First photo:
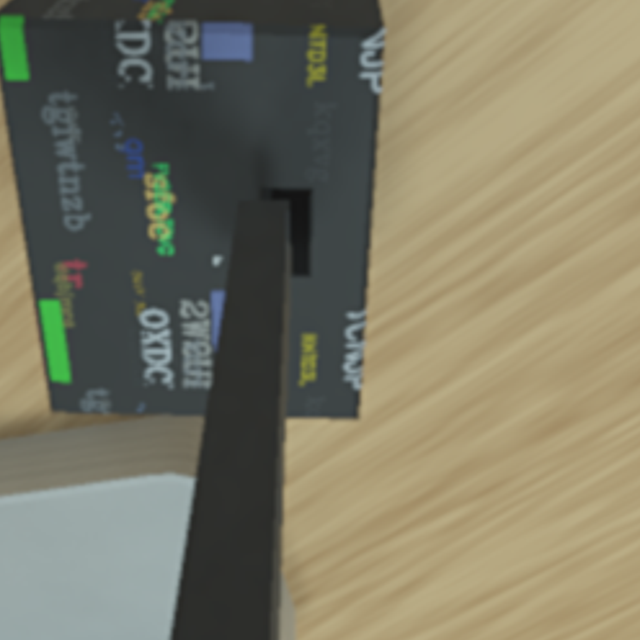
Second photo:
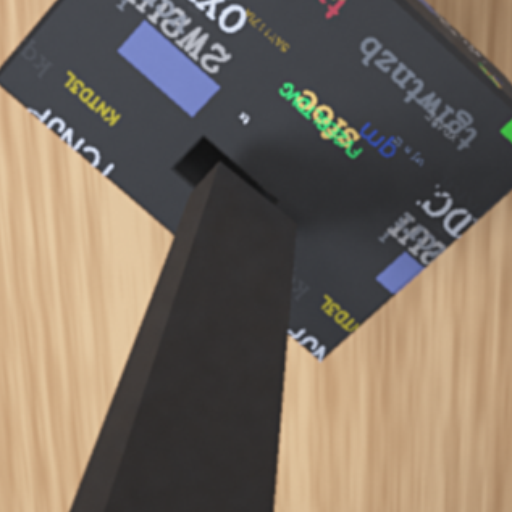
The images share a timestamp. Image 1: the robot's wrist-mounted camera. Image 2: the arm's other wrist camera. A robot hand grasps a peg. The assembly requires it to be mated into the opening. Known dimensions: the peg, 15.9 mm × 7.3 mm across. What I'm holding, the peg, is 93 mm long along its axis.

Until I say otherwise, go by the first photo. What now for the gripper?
Swing the peg's rear end 2 deg away from the camera, pivoting on its tip. Move the peg 0.3 cm right and 0.3 cm away from the camera. Then guide it straight in.
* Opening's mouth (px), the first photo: [285, 233]
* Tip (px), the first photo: [265, 247]
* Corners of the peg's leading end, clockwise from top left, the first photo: [238, 200], [288, 200], [290, 290], [243, 291]
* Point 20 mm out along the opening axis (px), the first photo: [279, 313]
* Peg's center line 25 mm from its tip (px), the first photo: [255, 358]
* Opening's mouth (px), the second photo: [224, 184]
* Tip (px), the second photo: [243, 208]
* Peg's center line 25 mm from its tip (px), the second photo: [223, 299]
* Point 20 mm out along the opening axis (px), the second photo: [205, 240]
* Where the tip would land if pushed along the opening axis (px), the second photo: [249, 186]
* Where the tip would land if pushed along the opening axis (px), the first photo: [269, 216]
